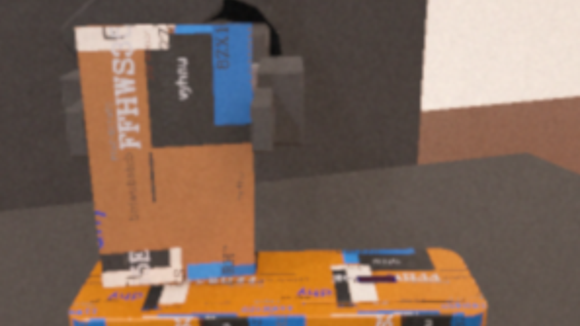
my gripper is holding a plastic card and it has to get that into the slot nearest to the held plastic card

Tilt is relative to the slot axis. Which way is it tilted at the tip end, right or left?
left
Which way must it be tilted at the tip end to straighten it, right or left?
right
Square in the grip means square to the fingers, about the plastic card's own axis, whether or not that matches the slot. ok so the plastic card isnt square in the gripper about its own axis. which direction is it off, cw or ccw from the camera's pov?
ccw
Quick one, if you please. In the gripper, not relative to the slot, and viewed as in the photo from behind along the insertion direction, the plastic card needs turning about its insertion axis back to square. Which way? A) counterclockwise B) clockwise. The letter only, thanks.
B
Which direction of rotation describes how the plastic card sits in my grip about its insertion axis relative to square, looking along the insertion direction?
Counterclockwise
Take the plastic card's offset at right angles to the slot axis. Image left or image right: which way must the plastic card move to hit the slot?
Image right
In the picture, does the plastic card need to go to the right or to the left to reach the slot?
It needs to go to the right.
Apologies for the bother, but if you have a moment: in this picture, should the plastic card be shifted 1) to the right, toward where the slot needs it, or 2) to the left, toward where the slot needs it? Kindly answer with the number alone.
1
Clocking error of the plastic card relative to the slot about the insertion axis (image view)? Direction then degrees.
CCW 13 deg
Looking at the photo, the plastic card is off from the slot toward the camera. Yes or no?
Yes
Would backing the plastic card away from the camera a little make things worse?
No
